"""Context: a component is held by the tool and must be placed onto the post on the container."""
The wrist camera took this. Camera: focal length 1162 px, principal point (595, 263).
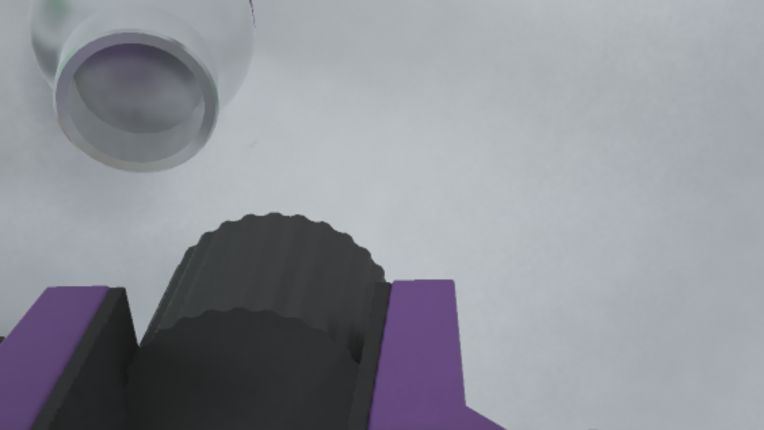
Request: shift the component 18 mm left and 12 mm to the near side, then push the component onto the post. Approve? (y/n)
No. Tilt the component's back end 12.8 deg right, pivoting on its leading end. Then make that move, and slide it straight on.
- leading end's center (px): (285, 309)
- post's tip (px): (137, 104)
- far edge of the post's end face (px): (140, 172)
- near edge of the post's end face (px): (134, 32)
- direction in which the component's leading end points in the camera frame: [-0.06, -0.51, 0.86]
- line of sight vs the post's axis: 22.2 deg
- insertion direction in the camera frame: [-0.28, -0.49, 0.83]
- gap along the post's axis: 36 mm
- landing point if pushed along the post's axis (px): (269, 181)
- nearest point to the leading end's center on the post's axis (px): (123, 225)
